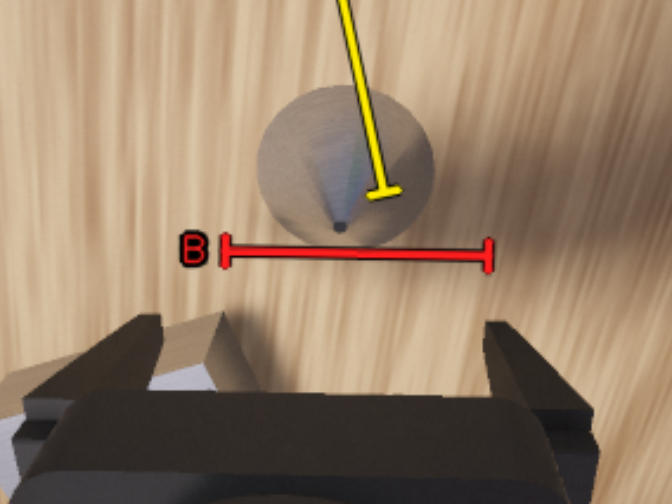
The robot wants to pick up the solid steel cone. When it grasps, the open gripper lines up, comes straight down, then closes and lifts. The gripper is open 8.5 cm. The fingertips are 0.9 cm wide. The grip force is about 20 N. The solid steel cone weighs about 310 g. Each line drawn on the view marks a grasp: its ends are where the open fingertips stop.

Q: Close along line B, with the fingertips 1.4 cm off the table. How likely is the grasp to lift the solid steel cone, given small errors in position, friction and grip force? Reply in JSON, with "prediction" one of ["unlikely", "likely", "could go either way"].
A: {"prediction": "unlikely"}
